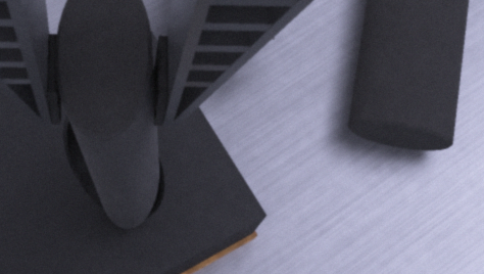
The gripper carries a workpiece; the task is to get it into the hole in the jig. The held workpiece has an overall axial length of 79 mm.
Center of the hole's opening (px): (113, 158)
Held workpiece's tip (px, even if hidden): (128, 171)
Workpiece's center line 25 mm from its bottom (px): (122, 144)
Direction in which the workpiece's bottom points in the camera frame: [0.05, 0.19, 0.98]
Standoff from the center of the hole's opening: 2 mm
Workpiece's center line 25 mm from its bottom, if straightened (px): (131, 139)
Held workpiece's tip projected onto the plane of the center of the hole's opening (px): (127, 173)

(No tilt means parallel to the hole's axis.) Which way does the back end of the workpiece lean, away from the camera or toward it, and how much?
Toward the camera, 3 degrees.

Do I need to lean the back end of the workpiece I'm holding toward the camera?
No.

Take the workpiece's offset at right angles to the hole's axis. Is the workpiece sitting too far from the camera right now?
No

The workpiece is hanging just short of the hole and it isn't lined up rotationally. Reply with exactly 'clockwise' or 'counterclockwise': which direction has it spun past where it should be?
clockwise

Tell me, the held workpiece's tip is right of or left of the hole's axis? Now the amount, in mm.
4 mm right

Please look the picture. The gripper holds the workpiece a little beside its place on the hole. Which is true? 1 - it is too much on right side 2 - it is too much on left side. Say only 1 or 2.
1

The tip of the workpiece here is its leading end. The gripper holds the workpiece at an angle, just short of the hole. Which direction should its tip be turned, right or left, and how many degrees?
Left, 5 degrees
